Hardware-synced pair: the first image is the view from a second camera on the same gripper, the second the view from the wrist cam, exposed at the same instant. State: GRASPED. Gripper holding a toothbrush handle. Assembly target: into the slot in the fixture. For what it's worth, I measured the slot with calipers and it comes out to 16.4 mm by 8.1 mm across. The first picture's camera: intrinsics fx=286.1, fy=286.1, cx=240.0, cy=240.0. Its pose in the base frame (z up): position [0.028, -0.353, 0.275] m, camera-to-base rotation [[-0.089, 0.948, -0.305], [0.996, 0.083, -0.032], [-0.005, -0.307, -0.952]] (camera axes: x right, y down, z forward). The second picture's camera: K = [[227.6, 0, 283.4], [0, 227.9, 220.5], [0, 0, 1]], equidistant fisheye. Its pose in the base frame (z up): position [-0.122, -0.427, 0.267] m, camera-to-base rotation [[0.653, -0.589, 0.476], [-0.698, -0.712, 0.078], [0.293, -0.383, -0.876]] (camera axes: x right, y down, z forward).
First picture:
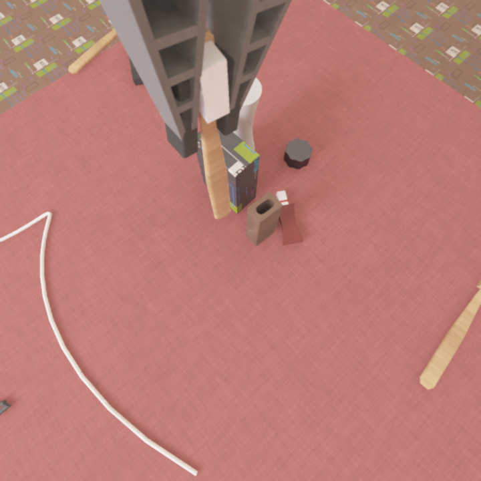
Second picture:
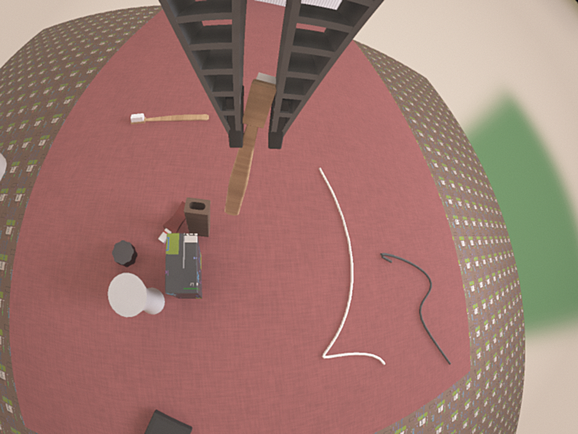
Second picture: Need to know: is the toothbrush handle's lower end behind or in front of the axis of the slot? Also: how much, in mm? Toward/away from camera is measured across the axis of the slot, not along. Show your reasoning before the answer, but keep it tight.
The second picture: leading end at (231, 213), slot at (197, 205)
The first picture: leading end at (222, 215), slot at (265, 206)
Let g be the gap along the axis, d the offset away from the second picture's camera, and s the offset to the right in the second picture
s ≈ 32.5 mm
In the second picture it looks -10.2 mm out along the axis: 0.45 g + 0.88 d - 0.15 s = -10.2
In the first picture it looks -11.5 mm out along the axis: 0.42 g - 0.53 d - 0.74 s = -11.5
Solving: g = 13.5 mm, d = -13.0 mm
Final answer: 13.0 mm in front

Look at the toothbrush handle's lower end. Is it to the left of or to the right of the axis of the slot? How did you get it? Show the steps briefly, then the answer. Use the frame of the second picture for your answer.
Leading end at (231, 213), slot at (197, 205)
Gap along the axis ≈ 13.4 mm
Pushed straight in, it lands at (230, 219)
Its miss has a component of 33.5 px to the right
Scale that way ≈ 1.03 px/mm
Offset = 33.5 / 1.03 = 32.5 mm
Final answer: Right

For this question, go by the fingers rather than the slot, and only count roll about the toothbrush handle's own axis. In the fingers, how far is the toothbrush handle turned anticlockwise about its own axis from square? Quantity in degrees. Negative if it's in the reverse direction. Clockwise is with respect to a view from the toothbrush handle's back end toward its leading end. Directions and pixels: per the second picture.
-9
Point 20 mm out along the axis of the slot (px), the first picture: (267, 195)
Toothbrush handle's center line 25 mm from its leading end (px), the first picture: (220, 200)
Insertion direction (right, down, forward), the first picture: [0.01, 0.31, 0.95]
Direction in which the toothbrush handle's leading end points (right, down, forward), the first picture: [0.01, 0.31, 0.95]
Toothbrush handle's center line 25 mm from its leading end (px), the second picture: (234, 200)
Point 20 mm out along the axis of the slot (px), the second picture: (196, 195)
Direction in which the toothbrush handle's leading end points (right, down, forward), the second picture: [-0.29, 0.38, 0.88]
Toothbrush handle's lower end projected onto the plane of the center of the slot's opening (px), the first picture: (224, 221)

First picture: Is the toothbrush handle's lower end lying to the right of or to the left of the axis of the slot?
Left

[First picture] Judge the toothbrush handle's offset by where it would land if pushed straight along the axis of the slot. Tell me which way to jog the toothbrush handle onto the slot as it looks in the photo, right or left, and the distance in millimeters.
Right, 32.2 millimeters
